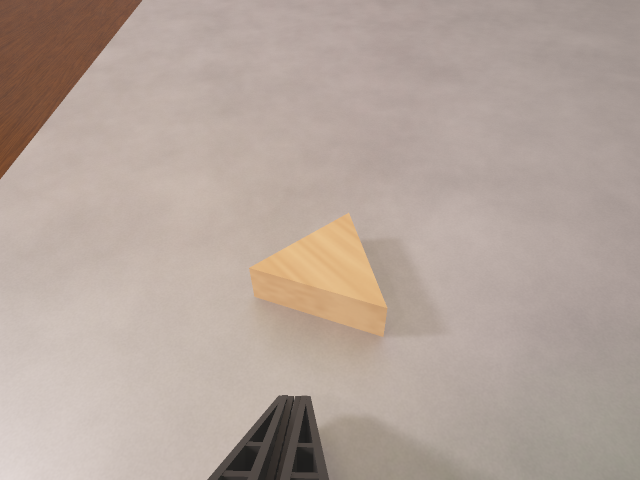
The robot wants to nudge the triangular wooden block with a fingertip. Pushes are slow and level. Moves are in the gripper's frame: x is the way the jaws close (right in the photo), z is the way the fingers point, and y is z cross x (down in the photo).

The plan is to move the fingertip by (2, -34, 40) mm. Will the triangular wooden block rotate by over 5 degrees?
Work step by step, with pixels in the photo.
The push goes from (294, 416) to (310, 268).
In the photo, it goes mostly up.
The center of mass is at (327, 274).
The push's line passes left of the center of mass.
Pushing up, left of the center of mass, turns it clockwise.
Answer: Yes.

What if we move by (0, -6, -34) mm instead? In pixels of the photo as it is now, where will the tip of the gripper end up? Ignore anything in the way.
(279, 465)

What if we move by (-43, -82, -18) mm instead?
(85, 69)

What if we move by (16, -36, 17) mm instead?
(354, 272)
